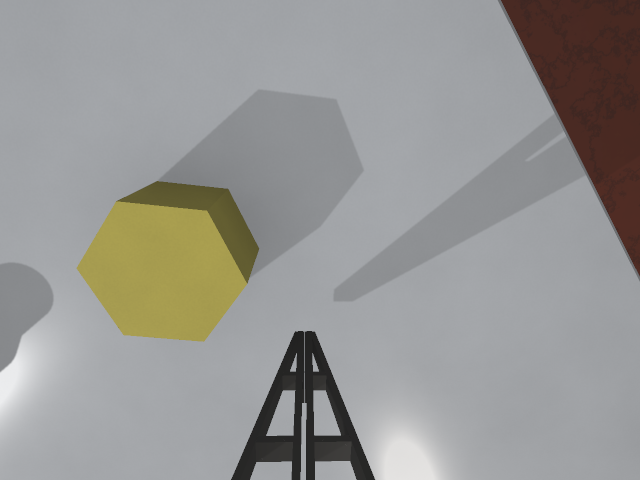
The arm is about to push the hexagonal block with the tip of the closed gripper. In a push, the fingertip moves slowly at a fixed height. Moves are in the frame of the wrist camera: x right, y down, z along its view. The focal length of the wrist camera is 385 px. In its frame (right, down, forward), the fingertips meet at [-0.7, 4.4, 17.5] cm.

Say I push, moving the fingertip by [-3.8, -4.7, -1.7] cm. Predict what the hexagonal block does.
It slides, and turns counterclockwise by about 30° (seen from above).

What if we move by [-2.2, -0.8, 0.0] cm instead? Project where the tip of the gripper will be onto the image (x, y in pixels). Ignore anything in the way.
[256, 320]

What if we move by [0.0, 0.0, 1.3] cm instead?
[305, 330]
